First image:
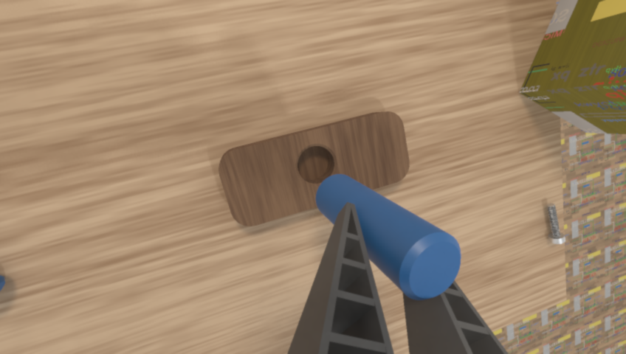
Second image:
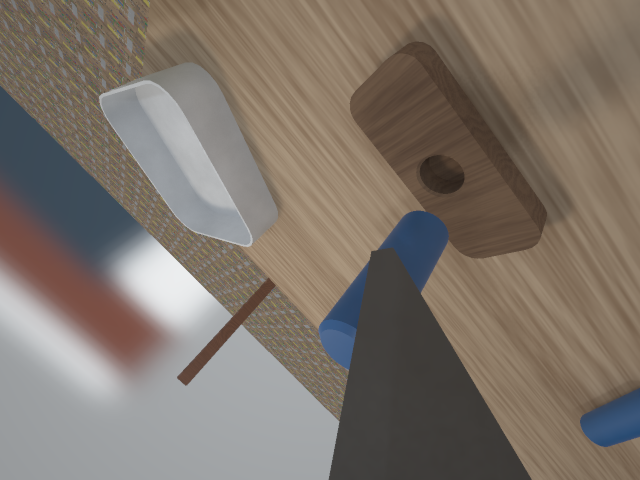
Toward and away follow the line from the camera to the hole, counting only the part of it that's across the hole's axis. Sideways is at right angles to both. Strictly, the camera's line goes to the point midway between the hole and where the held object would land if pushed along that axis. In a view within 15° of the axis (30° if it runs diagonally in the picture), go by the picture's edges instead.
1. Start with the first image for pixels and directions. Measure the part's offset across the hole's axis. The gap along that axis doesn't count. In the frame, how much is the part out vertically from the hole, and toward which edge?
8.5 mm, toward the bottom edge
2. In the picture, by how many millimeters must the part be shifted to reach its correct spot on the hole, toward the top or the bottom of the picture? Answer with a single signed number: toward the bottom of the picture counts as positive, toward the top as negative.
-8.5 mm
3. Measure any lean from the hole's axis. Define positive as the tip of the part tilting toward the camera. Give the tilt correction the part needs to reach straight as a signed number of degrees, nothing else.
-8
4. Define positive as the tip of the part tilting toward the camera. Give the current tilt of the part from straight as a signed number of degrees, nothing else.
8
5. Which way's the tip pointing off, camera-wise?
Toward the camera.
